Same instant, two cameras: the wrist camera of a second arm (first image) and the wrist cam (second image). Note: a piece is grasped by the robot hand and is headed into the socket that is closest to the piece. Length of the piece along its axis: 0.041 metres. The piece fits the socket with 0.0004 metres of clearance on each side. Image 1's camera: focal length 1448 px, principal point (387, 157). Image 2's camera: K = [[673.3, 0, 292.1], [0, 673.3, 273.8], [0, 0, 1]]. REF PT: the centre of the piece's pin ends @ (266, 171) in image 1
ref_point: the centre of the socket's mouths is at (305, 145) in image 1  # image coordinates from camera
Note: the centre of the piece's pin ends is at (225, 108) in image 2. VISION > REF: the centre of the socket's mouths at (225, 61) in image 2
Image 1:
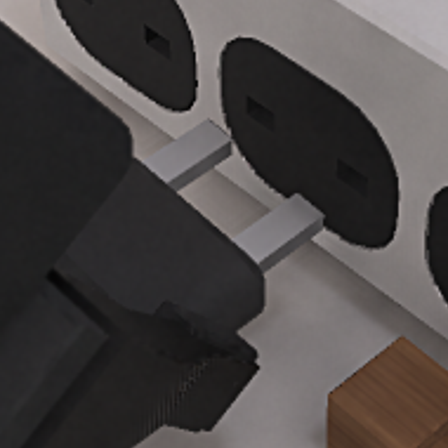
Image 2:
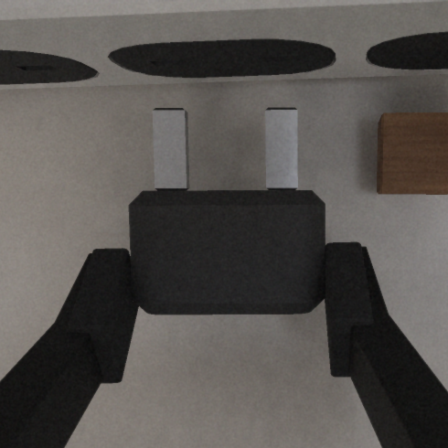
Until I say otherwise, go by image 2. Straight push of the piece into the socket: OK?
No. Roll the piece 5° anticlockwise, as seen from its rear end. Then push it straight in.
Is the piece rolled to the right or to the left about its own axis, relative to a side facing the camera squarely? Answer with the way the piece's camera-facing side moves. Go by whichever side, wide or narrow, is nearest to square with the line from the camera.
Left
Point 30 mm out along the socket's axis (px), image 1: (173, 237)
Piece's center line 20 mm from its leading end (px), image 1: (175, 234)
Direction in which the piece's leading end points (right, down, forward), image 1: [0.69, -0.50, 0.52]
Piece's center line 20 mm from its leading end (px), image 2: (227, 210)
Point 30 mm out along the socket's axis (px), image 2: (229, 214)
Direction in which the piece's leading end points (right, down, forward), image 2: [0.00, -0.99, -0.13]
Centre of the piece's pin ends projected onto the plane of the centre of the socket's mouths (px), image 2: (224, 61)
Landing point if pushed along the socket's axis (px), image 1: (304, 145)
